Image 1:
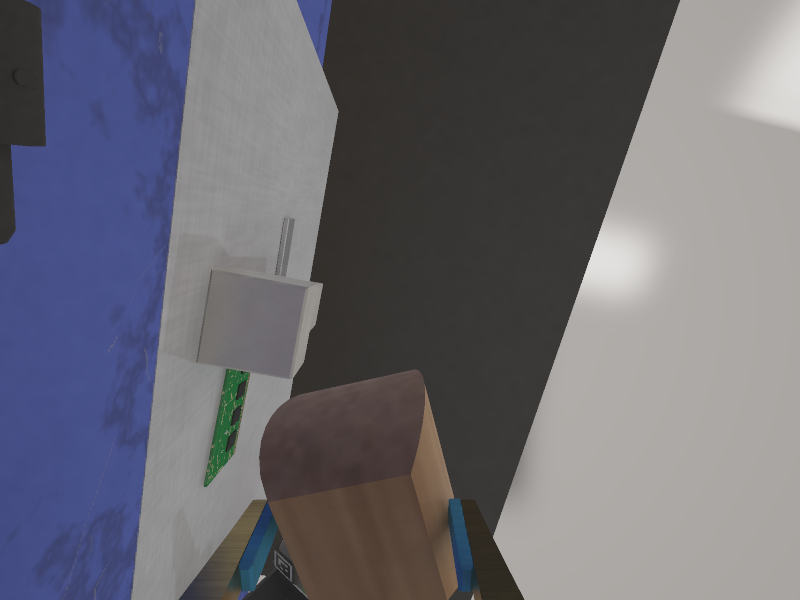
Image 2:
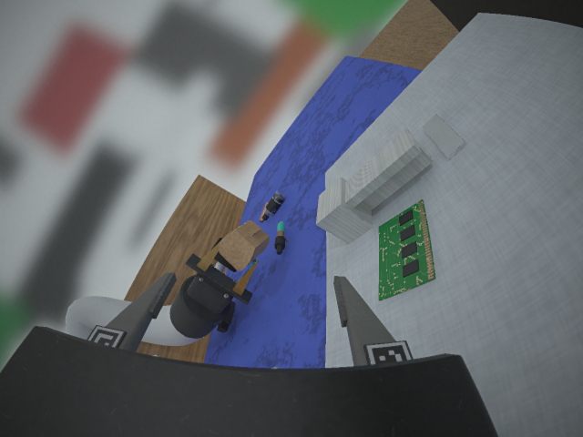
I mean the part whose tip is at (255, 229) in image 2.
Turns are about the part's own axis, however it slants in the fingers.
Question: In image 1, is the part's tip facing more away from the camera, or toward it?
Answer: away

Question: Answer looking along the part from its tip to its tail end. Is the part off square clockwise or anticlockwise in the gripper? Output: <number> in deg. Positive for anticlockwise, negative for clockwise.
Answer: -14

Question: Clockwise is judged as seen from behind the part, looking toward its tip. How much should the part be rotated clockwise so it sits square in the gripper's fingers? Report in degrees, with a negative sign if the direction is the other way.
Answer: 14

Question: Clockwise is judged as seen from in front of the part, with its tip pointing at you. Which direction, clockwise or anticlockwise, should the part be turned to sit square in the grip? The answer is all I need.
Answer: anticlockwise
